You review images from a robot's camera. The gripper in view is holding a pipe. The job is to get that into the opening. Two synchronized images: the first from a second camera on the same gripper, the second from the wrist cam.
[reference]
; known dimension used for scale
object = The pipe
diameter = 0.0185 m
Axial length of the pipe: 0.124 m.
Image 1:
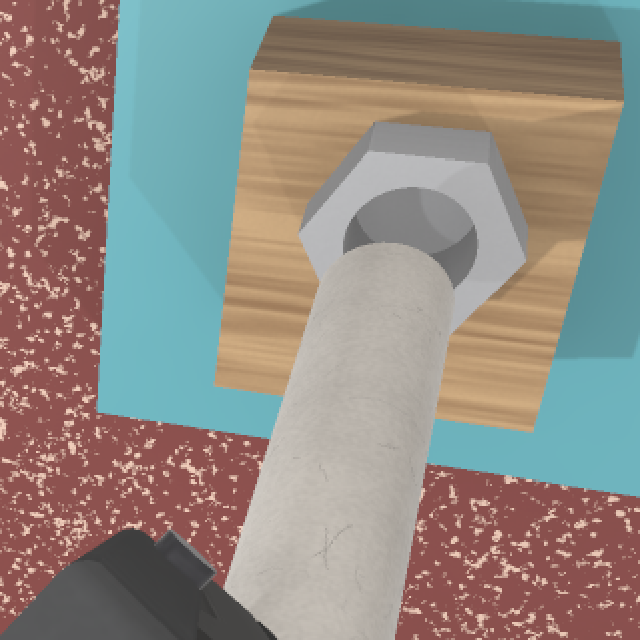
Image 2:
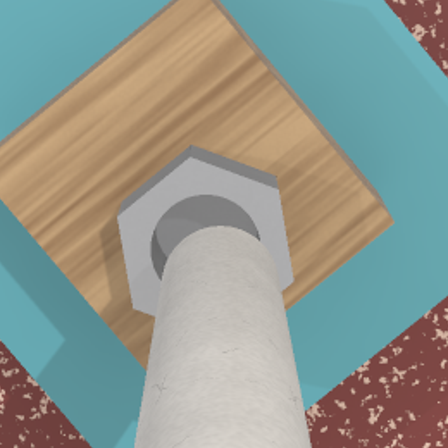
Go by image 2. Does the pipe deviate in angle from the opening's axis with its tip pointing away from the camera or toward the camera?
Away
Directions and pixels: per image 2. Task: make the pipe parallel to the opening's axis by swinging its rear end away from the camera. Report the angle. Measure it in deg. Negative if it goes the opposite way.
2
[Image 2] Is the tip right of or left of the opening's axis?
Right
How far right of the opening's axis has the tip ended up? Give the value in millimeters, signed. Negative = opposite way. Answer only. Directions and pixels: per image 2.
2.5
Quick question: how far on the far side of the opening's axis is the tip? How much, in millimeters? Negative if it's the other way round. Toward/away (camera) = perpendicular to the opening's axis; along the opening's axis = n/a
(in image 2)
-0.1
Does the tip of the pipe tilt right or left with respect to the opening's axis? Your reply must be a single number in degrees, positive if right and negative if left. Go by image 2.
0
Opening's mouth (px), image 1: (409, 247)
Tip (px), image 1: (384, 302)
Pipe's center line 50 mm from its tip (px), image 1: (331, 517)
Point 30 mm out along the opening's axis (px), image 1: (391, 347)
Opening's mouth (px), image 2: (205, 249)
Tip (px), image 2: (220, 284)
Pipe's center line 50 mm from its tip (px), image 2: (221, 394)
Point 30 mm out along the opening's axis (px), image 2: (203, 303)
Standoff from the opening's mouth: 20.7 mm
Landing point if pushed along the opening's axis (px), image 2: (220, 248)
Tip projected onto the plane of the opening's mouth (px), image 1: (397, 236)
